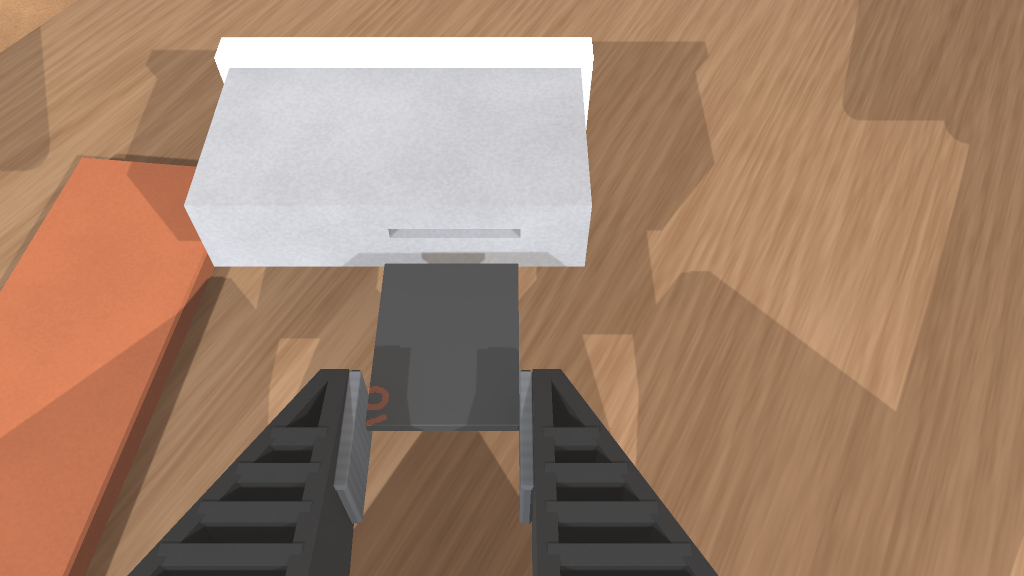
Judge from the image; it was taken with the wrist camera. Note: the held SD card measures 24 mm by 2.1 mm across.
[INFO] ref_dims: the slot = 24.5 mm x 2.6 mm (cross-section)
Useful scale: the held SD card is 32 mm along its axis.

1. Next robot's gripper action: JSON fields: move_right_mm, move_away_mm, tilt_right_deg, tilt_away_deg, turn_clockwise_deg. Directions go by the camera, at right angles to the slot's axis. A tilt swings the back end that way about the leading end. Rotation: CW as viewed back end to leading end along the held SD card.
{"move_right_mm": 0.2, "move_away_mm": -0.1, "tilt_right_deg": 0, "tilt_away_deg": 0, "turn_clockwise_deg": 0}
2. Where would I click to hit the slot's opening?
x=454, y=233
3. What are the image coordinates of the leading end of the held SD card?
x=451, y=266
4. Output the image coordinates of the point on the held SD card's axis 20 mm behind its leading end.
x=446, y=362
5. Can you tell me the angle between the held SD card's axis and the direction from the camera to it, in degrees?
53
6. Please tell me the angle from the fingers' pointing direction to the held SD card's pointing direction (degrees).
0
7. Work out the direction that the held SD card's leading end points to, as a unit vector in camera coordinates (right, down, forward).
[0.00, -0.81, 0.59]
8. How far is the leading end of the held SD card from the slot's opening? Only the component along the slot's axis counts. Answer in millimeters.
7.7 mm
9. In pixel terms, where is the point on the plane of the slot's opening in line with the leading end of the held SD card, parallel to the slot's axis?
x=453, y=233
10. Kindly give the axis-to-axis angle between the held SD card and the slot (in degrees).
0
